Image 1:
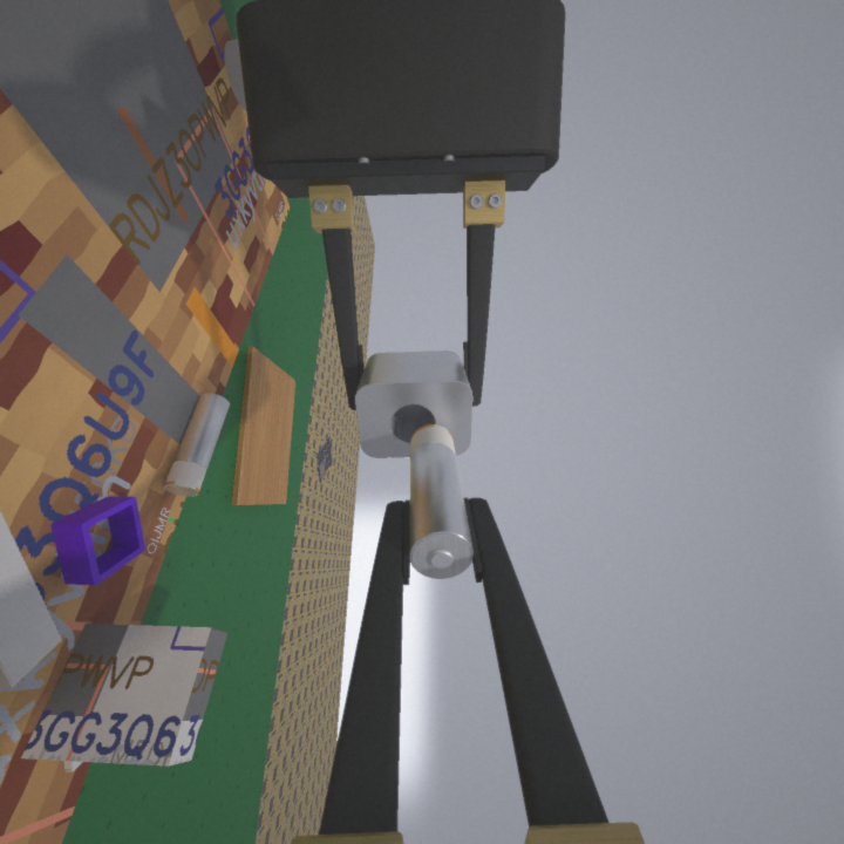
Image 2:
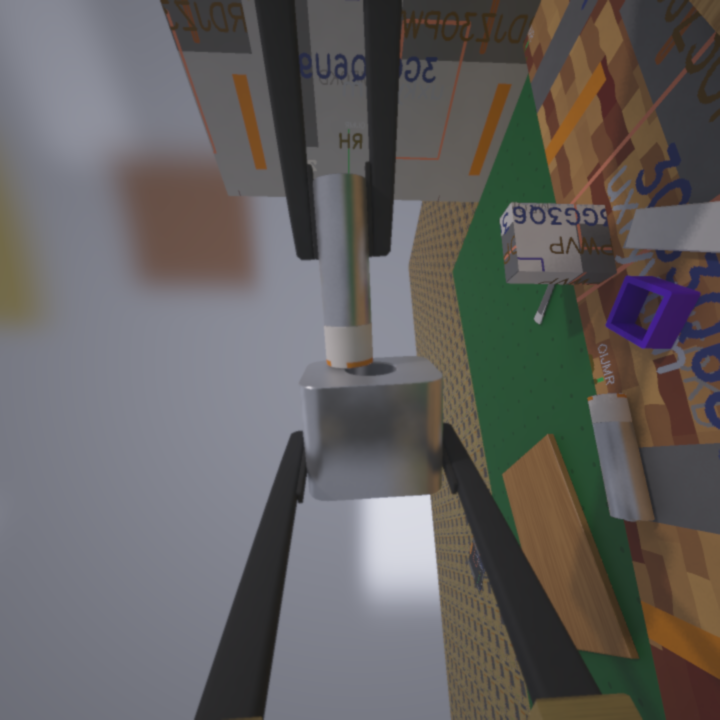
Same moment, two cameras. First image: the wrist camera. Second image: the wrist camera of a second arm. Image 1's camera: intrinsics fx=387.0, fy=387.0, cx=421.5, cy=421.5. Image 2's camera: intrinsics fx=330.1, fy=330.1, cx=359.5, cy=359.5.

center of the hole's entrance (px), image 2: (371, 368)
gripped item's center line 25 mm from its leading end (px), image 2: (346, 298)
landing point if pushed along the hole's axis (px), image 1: (431, 442)
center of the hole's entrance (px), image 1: (412, 425)
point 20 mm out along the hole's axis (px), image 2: (368, 313)
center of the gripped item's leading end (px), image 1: (431, 442)
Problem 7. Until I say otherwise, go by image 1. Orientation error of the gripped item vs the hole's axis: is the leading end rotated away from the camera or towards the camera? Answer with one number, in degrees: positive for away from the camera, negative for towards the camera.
1
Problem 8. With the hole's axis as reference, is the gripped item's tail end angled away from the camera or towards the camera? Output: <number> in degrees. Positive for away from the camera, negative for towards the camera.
-1
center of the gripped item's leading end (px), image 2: (350, 362)
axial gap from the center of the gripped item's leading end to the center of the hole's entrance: 0.5 mm
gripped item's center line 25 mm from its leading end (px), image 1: (434, 475)
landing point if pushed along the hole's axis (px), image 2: (350, 363)
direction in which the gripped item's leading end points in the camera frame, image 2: [0.05, 0.97, 0.25]
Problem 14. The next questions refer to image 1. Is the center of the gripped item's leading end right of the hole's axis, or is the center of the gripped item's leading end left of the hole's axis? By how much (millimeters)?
7.8 mm right
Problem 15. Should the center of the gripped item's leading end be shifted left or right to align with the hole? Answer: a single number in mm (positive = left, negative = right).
7.8
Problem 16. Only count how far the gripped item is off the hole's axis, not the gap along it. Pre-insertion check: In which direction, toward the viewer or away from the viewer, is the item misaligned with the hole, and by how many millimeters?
Away from the viewer, 8.7 mm
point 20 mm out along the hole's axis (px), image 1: (412, 450)
